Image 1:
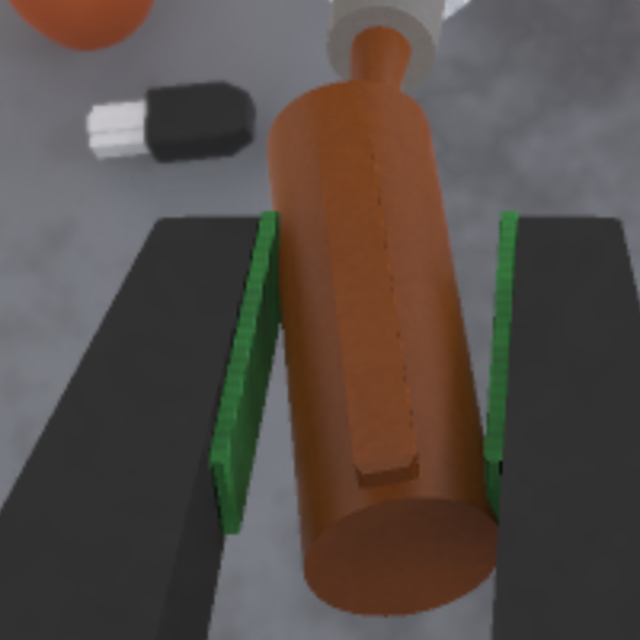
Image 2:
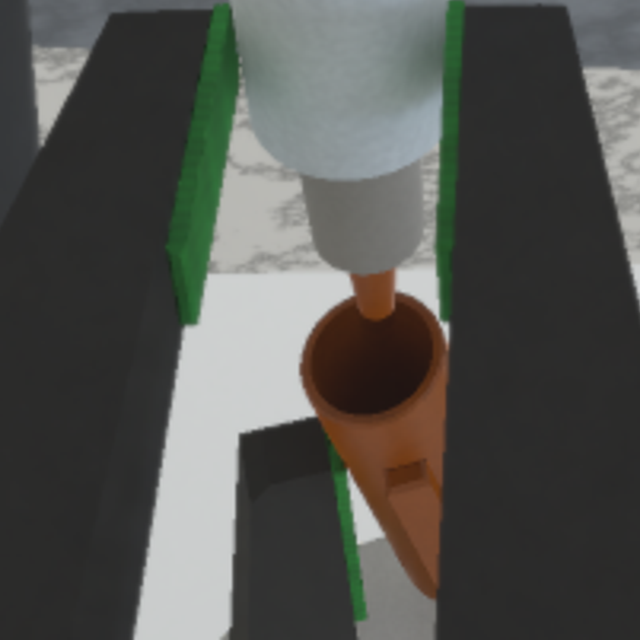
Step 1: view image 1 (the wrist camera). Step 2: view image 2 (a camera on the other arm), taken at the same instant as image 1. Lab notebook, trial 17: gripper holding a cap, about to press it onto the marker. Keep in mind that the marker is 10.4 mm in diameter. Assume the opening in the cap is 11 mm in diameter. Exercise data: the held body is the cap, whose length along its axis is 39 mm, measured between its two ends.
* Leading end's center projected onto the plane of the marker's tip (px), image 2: (367, 322)
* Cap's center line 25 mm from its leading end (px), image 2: (432, 479)
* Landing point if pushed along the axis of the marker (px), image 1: (354, 104)

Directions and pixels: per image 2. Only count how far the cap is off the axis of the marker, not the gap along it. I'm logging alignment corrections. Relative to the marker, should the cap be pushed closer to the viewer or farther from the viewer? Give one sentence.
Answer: It should be pushed farther from the viewer.

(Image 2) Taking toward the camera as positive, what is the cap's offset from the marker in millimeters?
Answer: 2 mm
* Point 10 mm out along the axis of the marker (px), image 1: (357, 197)
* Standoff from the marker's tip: 5 mm
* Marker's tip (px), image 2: (376, 304)

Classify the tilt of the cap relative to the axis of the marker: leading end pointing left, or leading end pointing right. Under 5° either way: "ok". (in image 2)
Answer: Left

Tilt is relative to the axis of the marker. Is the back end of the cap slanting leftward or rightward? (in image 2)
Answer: It slants rightward.
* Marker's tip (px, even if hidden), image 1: (369, 119)

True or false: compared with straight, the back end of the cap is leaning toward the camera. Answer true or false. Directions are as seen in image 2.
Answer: false
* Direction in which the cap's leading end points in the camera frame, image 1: [-0.18, -0.64, 0.75]
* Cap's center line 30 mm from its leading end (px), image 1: (388, 442)
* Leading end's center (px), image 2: (371, 355)
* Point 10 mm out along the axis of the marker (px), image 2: (384, 376)
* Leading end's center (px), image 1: (348, 138)

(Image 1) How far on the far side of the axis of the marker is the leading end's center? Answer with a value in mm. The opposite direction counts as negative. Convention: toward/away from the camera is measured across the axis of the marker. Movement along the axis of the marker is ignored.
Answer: -1

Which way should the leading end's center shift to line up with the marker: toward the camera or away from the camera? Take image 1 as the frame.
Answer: Away

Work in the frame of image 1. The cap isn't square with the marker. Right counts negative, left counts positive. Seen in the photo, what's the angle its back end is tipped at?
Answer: -12°

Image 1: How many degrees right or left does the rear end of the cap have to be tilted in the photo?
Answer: 12° left.
